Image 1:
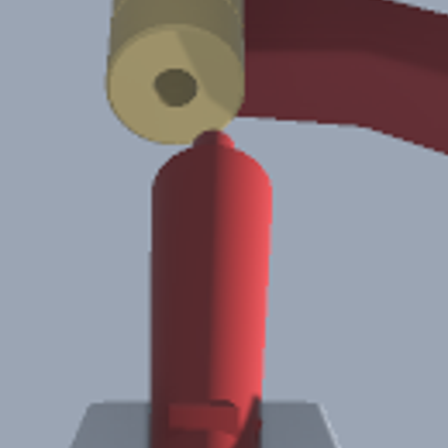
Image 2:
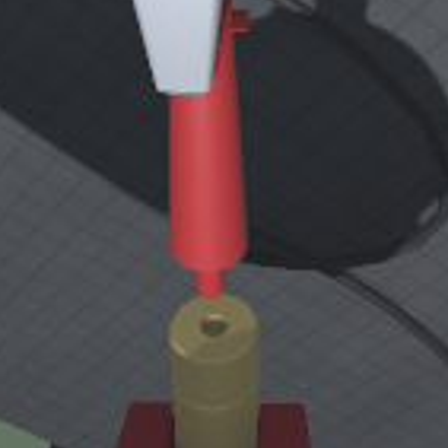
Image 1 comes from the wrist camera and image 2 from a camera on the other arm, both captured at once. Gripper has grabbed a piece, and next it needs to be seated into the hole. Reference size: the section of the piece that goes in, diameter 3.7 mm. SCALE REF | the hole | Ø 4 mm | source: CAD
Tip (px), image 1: [213, 144]
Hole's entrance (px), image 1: [175, 87]
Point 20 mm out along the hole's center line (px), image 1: [171, 217]
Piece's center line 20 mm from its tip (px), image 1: [209, 291]
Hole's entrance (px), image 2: [214, 325]
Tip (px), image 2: [211, 290]
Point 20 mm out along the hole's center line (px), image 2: [210, 209]
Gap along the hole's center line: 10 mm
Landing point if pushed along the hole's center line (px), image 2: [212, 344]
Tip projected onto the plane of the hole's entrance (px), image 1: [213, 85]
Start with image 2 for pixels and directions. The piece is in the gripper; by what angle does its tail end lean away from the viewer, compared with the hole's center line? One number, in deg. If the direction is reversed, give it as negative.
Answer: +1
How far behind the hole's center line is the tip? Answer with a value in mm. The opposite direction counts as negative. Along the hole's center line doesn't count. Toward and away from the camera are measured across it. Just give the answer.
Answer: -3
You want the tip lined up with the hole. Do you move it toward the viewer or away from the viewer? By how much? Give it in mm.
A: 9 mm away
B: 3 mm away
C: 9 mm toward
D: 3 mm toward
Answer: B
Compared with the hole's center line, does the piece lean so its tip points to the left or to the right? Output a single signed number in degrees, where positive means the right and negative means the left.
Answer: 0
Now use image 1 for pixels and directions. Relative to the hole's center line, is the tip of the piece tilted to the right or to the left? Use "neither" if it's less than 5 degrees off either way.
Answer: neither
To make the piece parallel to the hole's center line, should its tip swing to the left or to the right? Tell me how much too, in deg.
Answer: 1 degree left
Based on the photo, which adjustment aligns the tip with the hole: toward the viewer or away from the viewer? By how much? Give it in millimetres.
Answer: 0 mm
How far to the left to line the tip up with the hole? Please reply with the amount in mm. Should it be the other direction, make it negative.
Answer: +3
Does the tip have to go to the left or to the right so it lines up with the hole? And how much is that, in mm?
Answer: 3 mm left
